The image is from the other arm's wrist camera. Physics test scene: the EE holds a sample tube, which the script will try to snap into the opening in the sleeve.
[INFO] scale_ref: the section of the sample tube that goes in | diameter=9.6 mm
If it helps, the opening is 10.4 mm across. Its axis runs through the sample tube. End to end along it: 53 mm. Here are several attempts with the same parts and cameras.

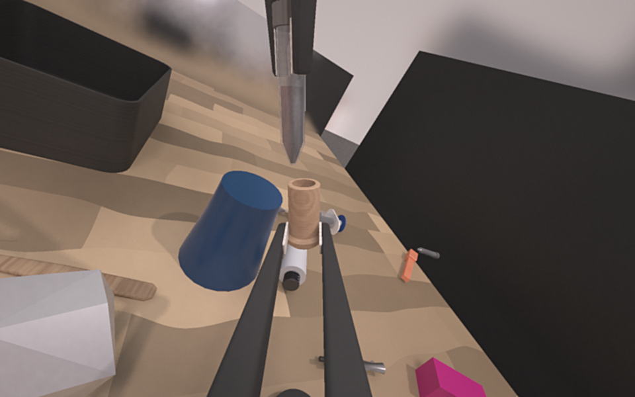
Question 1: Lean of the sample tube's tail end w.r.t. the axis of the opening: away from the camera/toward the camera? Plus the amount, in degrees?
toward, 1°
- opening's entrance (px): [303, 183]
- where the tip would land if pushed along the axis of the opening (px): [293, 185]
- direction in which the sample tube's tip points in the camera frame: [-0.03, 0.91, 0.41]
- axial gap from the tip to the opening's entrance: 9.1 mm

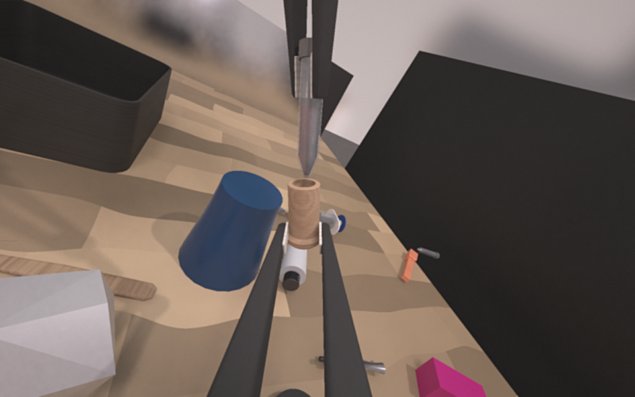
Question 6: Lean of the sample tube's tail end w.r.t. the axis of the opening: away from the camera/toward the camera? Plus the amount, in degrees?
away, 8°
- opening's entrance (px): [303, 183]
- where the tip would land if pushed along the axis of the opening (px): [306, 181]
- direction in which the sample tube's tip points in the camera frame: [-0.07, 0.96, 0.25]
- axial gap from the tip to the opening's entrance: 1.9 mm

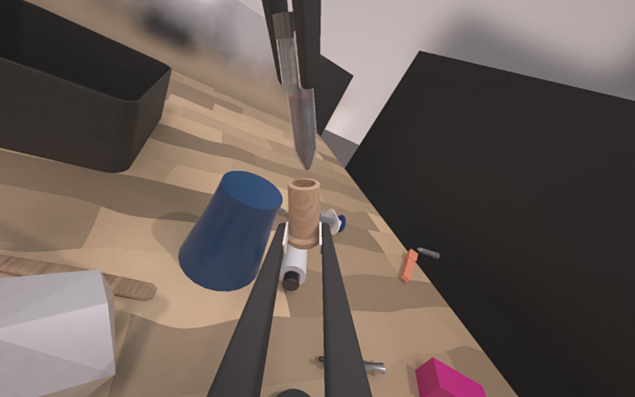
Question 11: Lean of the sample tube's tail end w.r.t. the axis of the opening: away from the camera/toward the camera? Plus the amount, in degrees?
toward, 9°
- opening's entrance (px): [303, 183]
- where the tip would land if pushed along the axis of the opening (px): [307, 184]
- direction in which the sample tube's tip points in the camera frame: [0.07, 0.84, 0.54]
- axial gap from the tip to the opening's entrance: 6.4 mm

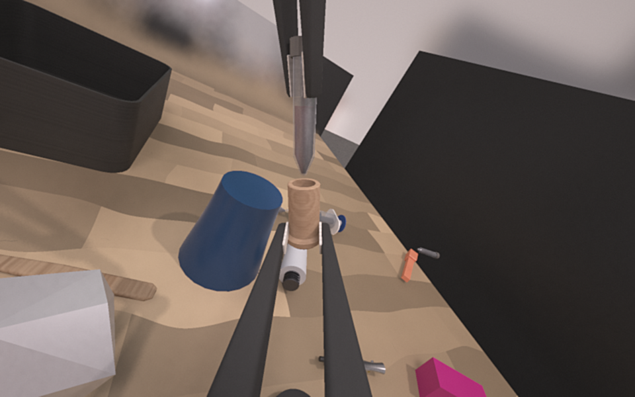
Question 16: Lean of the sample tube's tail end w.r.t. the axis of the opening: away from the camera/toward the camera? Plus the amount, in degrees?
away, 2°
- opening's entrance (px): [303, 183]
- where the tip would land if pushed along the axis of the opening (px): [303, 178]
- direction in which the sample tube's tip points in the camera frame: [-0.04, 0.93, 0.37]
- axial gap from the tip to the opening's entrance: 1.9 mm

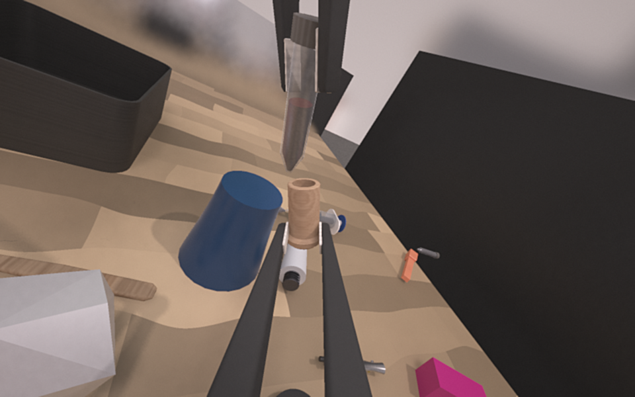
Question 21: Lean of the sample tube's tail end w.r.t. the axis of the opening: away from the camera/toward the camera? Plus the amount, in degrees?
toward, 20°
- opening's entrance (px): [303, 183]
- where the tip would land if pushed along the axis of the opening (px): [289, 184]
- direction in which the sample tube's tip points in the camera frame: [-0.21, 0.72, 0.66]
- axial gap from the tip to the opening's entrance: 6.1 mm

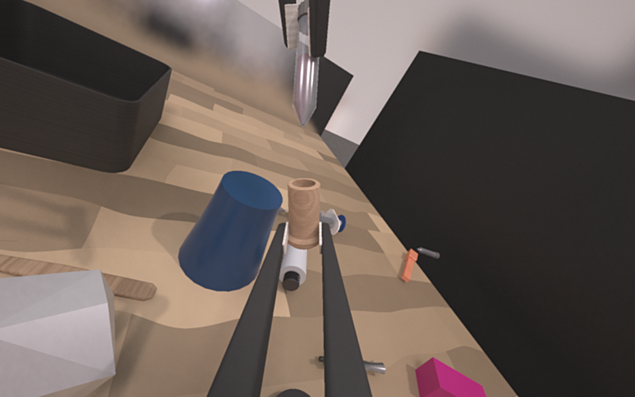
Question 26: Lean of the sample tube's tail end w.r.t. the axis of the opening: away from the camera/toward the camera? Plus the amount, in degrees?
away, 33°
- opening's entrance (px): [303, 183]
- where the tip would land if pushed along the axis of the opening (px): [303, 183]
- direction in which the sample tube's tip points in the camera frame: [-0.05, 0.98, -0.17]
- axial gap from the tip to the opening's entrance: 24.3 mm

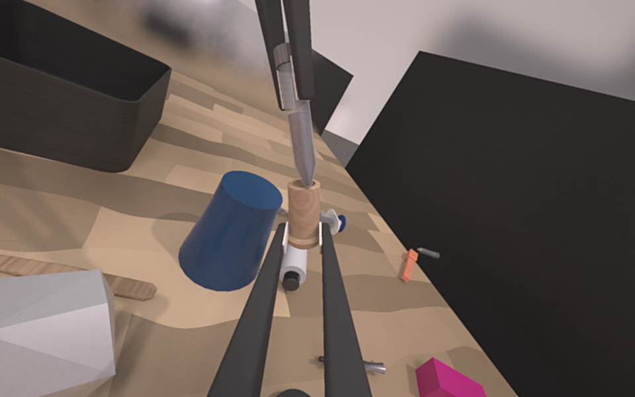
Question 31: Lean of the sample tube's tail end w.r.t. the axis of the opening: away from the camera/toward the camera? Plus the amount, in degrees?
away, 15°
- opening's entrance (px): [303, 183]
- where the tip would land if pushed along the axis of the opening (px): [308, 188]
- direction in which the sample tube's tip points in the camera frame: [0.13, 0.98, 0.16]
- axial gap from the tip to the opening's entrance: 0.5 mm

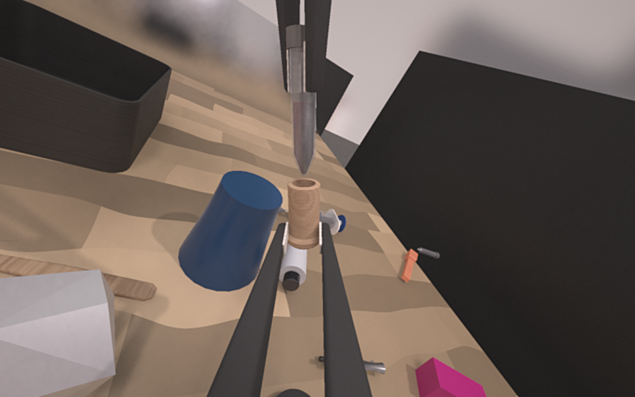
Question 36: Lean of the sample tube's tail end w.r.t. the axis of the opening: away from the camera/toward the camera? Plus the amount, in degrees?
0°
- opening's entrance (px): [303, 183]
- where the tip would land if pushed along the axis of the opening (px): [303, 183]
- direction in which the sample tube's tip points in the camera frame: [-0.02, 0.92, 0.40]
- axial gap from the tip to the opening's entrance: 3.7 mm
